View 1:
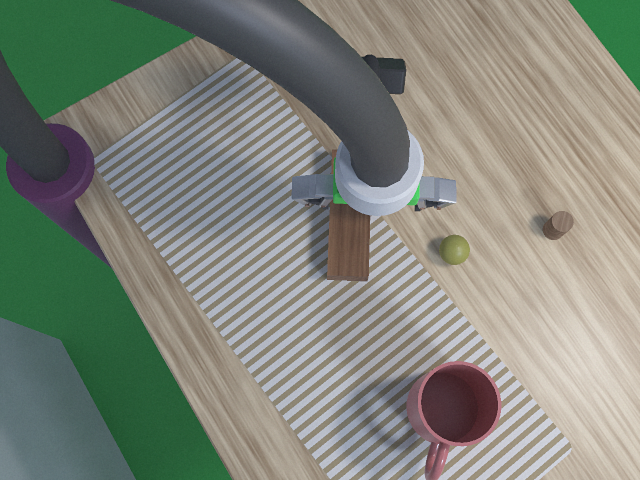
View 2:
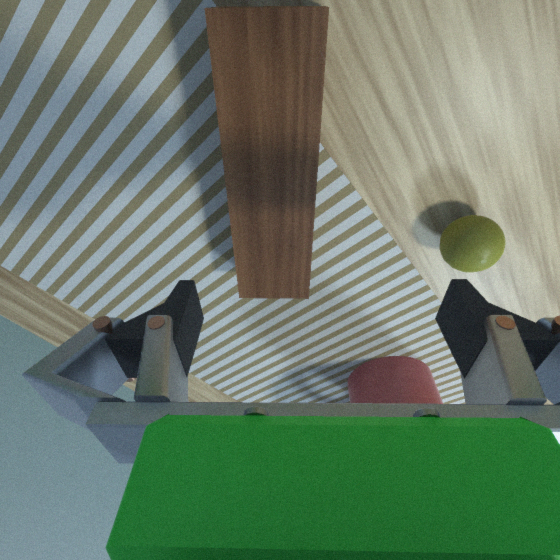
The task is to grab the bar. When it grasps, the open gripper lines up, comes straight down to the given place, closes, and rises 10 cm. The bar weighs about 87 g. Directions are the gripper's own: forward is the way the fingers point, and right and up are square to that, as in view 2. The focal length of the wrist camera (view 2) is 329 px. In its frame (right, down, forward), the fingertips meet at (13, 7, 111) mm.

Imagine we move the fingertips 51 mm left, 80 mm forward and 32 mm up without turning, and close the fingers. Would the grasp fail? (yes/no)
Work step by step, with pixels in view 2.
Open fingertips: (115, 132) and (289, 129)
Their height above the table: 9 mm
Way in: a finger hits the bar at (301, 117).
Answer: yes

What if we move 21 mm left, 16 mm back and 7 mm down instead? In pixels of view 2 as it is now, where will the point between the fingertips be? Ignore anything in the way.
(254, 351)

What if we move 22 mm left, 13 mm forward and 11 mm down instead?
(260, 297)
